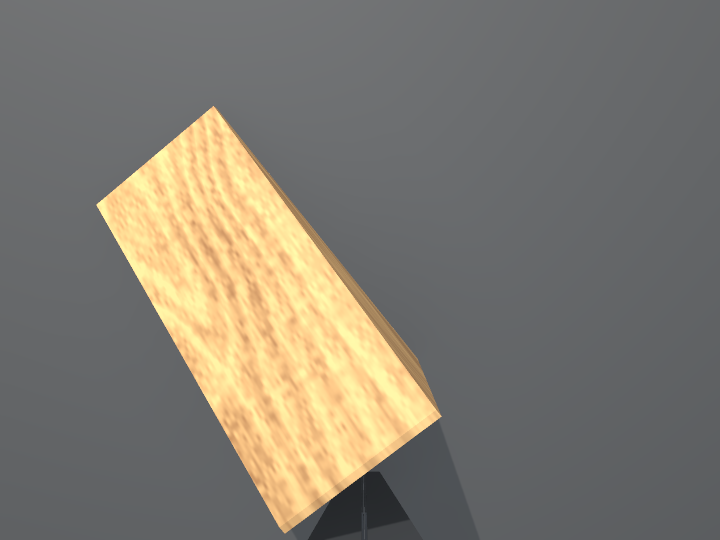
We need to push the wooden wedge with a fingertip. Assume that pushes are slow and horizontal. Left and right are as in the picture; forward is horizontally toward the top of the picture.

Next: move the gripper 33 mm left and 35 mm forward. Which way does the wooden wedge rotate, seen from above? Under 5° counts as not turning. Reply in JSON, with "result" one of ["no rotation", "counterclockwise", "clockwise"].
{"result": "clockwise"}

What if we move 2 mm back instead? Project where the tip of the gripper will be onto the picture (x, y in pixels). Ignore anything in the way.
(363, 491)

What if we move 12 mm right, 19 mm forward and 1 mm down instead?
(401, 427)
